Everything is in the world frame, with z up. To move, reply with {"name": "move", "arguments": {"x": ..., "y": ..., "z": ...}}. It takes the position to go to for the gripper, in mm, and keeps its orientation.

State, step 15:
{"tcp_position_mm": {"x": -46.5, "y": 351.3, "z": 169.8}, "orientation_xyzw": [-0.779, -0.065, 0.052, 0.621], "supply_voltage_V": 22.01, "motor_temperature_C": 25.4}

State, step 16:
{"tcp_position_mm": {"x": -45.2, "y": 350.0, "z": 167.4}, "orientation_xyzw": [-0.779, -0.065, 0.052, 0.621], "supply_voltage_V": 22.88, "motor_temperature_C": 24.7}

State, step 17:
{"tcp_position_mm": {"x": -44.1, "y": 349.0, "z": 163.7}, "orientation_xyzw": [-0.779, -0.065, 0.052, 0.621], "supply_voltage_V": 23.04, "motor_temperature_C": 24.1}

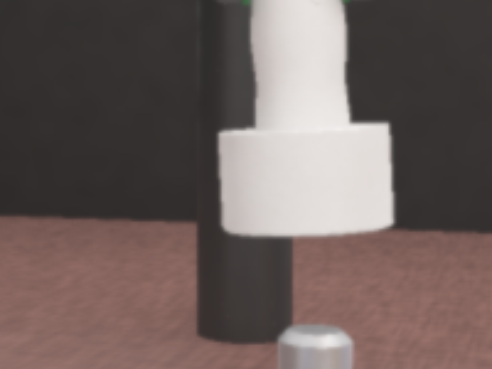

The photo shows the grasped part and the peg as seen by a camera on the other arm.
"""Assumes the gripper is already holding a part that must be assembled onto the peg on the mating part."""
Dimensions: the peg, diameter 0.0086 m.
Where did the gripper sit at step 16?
{"x": -45.2, "y": 350.0, "z": 167.4}

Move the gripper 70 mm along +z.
{"name": "move", "arguments": {"x": -44.1, "y": 349.0, "z": 233.7}}
